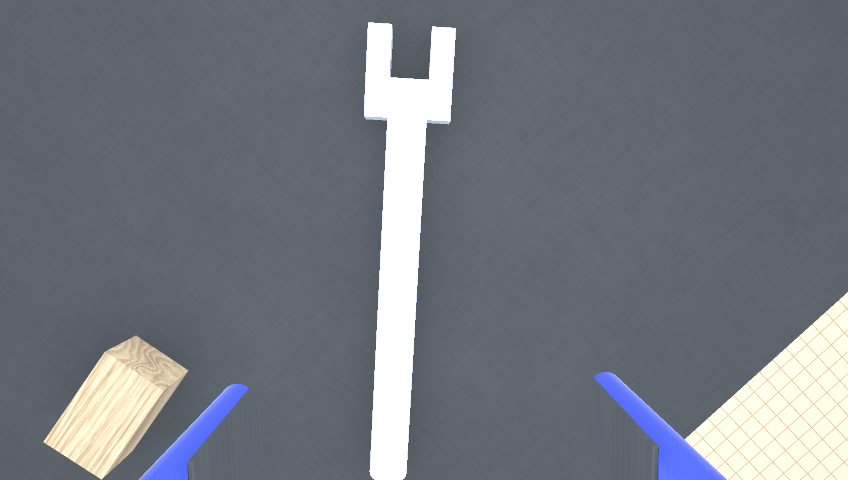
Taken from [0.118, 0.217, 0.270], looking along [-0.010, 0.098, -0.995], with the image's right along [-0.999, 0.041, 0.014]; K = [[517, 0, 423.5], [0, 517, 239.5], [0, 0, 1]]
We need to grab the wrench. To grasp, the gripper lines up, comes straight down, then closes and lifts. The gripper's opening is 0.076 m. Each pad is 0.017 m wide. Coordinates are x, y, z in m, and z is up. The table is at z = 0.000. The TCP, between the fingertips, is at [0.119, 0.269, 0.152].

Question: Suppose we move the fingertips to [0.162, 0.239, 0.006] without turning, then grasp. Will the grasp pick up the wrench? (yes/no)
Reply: no
